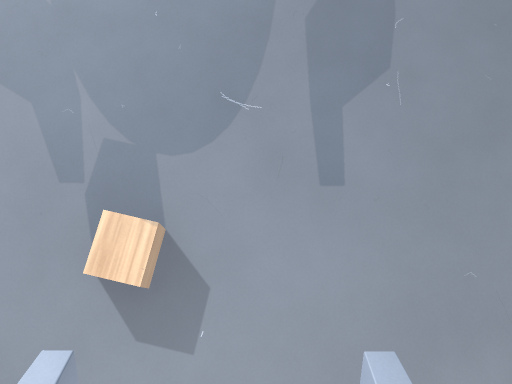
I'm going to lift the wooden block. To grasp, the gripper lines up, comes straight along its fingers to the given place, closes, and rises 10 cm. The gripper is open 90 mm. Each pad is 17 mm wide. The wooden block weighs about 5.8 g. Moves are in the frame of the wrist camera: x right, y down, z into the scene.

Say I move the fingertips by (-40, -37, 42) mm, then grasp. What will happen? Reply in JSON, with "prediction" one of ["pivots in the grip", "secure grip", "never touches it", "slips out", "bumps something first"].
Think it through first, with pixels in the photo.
Open fingertips: (21, 240) and (241, 242)
Their height above the table: 9 mm
Way in: clear.
The fingers overlap it by 15 mm from their tips.
Width at the pads: 26 mm
Once gripped, the pads press on it head-on.
Weight: about 5.8 g
Center of mass: (126, 250)
The pads can hold that.
Answer: {"prediction": "secure grip"}
